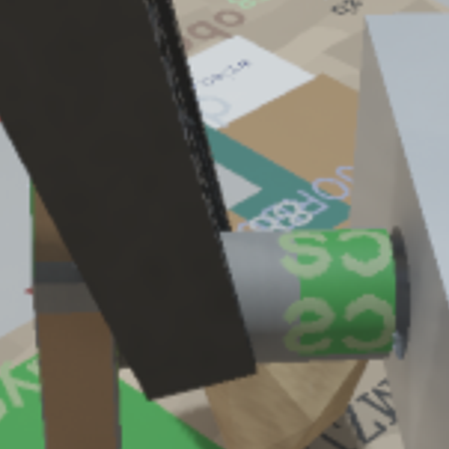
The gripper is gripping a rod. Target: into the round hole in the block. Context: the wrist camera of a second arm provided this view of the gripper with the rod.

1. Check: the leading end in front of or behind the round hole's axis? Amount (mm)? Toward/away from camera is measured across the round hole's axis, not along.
Unclear from this view: somewhere between 5 mm in front and 7 mm behind. A closer look or another angle would help.

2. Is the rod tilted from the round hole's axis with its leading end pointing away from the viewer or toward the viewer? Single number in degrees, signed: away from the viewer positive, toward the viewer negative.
0
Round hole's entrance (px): (397,293)
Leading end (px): (384,293)
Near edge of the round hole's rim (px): (410,292)
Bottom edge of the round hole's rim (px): (400,360)
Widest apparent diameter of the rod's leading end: 132 px
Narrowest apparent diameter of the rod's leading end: 21 px
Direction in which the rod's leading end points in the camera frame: [0.99, -0.05, 0.15]
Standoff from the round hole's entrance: 2 mm
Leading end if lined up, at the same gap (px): (384,293)
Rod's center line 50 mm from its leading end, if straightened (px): (52,305)
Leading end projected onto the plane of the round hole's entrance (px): (397,292)
